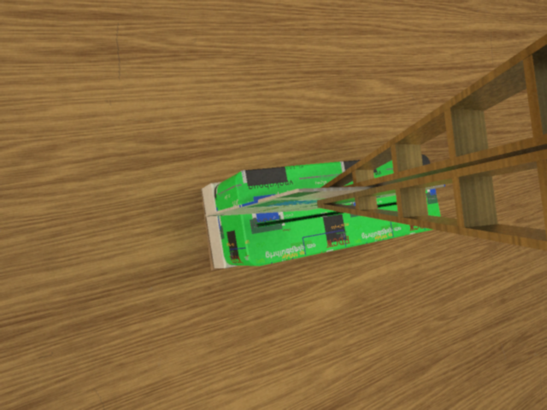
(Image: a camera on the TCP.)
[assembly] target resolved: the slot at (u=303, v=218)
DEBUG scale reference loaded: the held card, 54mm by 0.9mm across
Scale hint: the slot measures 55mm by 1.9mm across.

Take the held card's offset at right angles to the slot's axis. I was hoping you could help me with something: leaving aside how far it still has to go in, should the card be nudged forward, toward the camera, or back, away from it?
back
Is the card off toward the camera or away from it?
toward
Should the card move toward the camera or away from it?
away
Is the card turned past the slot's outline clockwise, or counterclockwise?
clockwise
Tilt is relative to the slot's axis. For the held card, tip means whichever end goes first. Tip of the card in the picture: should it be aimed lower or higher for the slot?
lower
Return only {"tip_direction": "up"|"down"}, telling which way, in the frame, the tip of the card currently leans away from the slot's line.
{"tip_direction": "up"}
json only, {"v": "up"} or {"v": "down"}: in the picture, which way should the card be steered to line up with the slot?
{"v": "down"}
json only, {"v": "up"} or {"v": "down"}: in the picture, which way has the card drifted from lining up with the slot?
{"v": "up"}
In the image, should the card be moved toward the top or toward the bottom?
Bottom
